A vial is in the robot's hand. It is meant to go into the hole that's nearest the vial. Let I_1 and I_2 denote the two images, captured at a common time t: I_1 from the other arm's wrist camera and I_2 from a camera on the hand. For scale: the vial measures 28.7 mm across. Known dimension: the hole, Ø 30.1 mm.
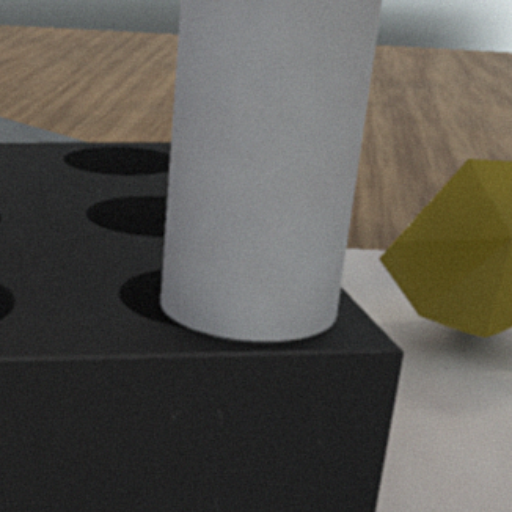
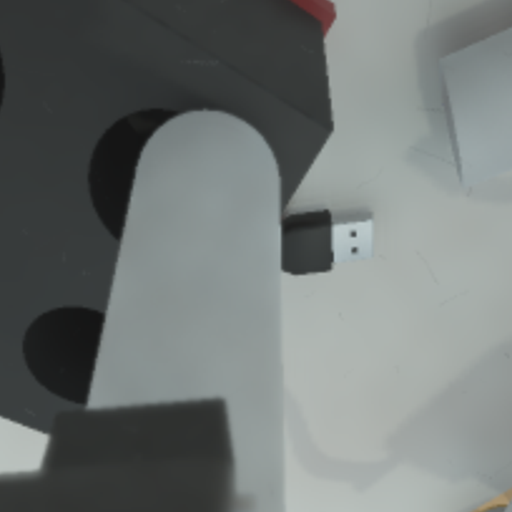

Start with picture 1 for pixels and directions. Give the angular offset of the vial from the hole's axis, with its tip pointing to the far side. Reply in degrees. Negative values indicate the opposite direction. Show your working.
Tip at x=246, y=311
30 mm back along its center line: x=266, y=130
If it were straight, that would be at x=266, y=130
The difference has a component of 0.0 px to the near side
At about 1.38 px/mm, that's 0.0 / 1.38 = 0.0 mm
Its rear end leans asin(0.0 / 30) = 0° that way
Answer: 0

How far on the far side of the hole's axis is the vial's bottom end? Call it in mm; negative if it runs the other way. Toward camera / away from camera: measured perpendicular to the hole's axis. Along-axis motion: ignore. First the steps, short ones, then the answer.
Picture 1: tip at x=246, y=311, hole at x=205, y=296
Picture 2: tip at x=208, y=186, hole at x=162, y=190
Let g be the gap along the axis, d the offset away from picture 1's camera, and s the offset to the right in picture 1
s ≈ 7.1 mm
In picture 1 it looks -2.0 mm out along the axis: 0.93 g + 0.36 d - 0.01 s = -2.0
In picture 2 it looks 8.7 mm across the axis (right is positive): -0.86 d + 0.52 s = 8.7
Solving: g = 0.2 mm, d = -5.8 mm
Answer: -5.8
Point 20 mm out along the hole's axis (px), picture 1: x=215, y=182
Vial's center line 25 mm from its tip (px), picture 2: x=201, y=257
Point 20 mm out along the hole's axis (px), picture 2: x=153, y=245
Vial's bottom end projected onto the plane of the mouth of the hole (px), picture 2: x=208, y=186
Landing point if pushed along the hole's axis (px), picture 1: x=246, y=312
